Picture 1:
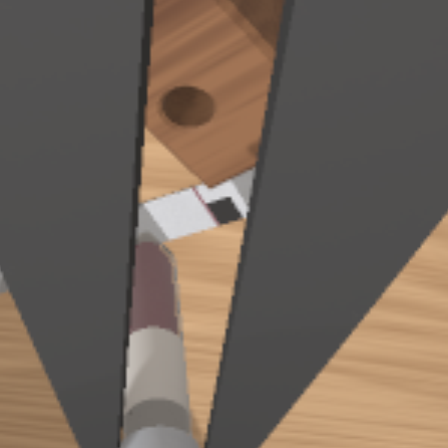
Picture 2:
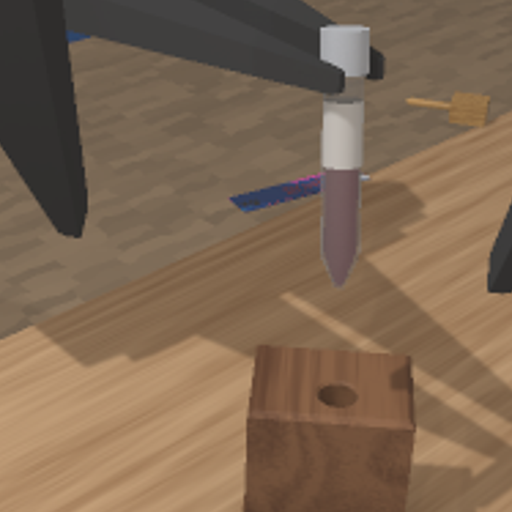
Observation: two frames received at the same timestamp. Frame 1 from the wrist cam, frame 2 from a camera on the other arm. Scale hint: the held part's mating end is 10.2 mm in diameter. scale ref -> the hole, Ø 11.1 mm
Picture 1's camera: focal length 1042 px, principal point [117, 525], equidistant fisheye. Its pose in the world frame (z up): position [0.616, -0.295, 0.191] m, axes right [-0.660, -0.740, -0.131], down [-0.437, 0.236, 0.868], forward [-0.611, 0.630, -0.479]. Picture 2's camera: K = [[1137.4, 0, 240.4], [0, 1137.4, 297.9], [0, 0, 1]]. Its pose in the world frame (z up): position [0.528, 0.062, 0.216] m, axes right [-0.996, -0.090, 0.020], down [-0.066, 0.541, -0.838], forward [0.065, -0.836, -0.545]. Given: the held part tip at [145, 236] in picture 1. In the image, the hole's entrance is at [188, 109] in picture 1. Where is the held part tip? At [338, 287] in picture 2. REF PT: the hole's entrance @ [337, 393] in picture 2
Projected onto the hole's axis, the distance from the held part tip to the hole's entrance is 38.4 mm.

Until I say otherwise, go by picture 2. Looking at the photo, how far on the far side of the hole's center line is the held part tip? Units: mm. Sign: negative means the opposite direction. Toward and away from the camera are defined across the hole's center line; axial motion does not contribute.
-4
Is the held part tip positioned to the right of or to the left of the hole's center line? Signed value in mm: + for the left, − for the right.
2
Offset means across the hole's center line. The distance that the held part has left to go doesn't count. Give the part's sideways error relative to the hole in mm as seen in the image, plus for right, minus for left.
-2 mm
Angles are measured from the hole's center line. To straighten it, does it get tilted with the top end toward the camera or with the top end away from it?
Top toward
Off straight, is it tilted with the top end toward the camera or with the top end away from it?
Top away
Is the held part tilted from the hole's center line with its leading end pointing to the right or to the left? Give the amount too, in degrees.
Right, 3 deg
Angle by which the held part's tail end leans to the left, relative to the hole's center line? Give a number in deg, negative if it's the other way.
3
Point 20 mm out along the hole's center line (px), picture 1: [179, 170]
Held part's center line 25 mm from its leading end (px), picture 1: [150, 320]
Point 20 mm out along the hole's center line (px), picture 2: [342, 336]
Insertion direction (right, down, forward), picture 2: [-0.02, 0.84, 0.54]
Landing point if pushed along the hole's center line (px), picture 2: [329, 401]
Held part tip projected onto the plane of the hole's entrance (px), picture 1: [166, 111]
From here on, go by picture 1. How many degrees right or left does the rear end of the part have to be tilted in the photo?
7° left.
